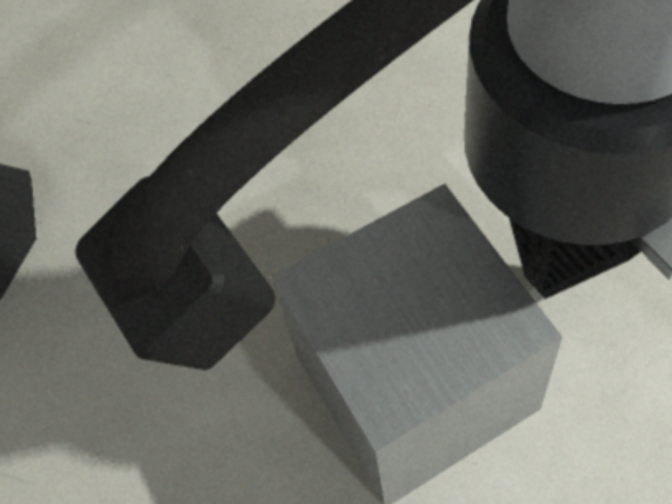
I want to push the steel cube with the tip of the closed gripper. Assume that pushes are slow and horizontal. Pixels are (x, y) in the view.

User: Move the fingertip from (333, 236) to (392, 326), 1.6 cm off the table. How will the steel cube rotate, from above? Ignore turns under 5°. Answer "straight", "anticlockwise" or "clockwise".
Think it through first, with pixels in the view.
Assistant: In the view, it goes mostly down.
The center of mass is at (414, 347). Projected to the push's height, it's at (415, 365).
The push's line passes through the center of mass.
Pushing down, through the center of mass, slides it with almost no turn.
Answer: straight
